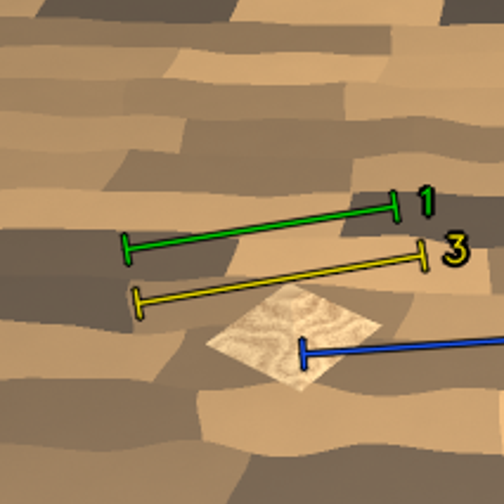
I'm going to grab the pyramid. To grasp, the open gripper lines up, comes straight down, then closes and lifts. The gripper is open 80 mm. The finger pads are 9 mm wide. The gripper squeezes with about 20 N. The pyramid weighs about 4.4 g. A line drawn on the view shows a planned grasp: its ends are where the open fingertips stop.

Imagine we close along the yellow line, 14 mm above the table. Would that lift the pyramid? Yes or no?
No
